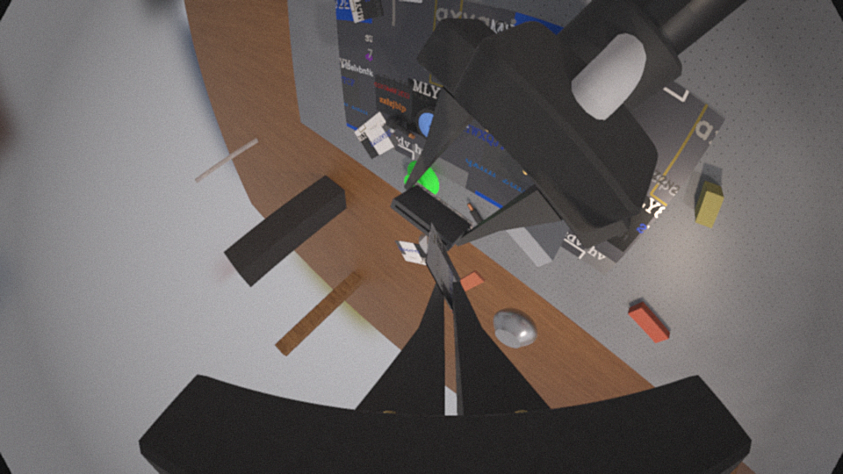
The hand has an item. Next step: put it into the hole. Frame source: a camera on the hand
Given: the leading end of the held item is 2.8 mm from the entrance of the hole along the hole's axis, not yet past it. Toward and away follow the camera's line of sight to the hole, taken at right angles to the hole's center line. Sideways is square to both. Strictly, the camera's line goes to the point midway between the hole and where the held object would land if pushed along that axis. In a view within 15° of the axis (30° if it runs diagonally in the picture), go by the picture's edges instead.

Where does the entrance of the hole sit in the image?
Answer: (420, 224)
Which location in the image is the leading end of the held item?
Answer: (446, 251)
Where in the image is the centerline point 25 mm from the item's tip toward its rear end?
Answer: (446, 262)
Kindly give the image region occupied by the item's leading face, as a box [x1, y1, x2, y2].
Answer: [431, 223, 459, 277]
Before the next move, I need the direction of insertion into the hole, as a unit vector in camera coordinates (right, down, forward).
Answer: [0.54, -0.46, 0.70]
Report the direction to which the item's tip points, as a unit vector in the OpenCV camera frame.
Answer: [0.06, -0.29, 0.96]
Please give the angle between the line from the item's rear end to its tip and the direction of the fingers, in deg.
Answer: 0
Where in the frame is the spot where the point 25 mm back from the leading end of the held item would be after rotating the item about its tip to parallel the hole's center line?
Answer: (430, 267)
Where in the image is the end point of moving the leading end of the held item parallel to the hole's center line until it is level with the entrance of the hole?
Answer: (447, 249)
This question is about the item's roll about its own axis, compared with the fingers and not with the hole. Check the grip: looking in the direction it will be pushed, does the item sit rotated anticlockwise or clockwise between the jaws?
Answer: It sits rotated anticlockwise between the jaws.
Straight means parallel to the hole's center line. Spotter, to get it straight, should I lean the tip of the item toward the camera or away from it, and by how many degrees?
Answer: Toward the camera, 31°
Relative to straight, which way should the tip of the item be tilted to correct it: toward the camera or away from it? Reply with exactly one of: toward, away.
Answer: toward
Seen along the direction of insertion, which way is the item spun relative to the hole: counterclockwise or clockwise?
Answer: It's spun clockwise.
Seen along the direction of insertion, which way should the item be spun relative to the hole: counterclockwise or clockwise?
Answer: It should be spun counterclockwise.
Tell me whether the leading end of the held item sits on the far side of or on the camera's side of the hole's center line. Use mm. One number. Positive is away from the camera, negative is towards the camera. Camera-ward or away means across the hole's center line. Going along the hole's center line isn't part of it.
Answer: -4.1
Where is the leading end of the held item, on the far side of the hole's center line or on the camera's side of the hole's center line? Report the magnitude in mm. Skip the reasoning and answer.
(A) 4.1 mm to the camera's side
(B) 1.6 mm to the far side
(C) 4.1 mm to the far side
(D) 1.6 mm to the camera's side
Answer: A
